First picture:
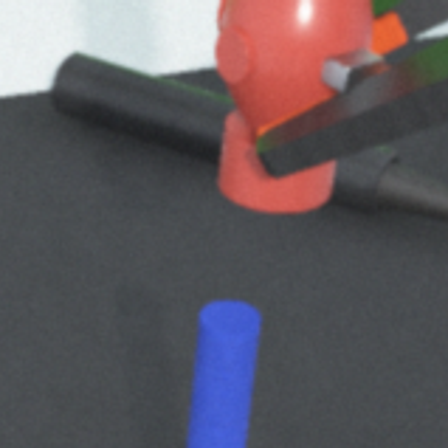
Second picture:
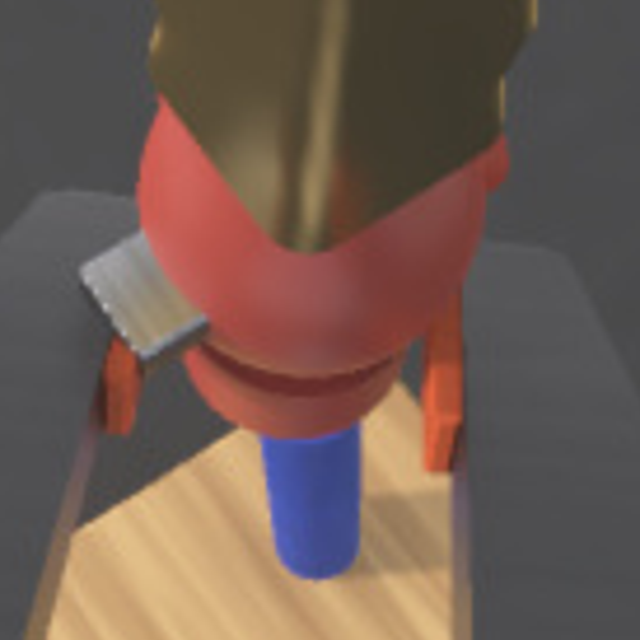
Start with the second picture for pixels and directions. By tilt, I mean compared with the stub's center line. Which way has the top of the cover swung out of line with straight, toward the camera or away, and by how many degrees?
Toward the camera, 2°
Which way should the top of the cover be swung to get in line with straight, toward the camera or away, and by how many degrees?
Away from the camera, 2°
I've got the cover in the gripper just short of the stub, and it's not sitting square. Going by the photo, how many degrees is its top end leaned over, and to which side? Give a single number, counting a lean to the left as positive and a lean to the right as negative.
-4°
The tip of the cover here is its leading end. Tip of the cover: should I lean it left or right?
Right.
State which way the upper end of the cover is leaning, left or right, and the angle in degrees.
Right, 4 degrees
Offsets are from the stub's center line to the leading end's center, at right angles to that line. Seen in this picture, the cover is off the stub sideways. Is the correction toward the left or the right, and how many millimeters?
Toward the right, 0.8 mm
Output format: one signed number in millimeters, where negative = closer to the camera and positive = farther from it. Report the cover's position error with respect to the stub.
-3.8
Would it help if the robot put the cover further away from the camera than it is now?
Yes
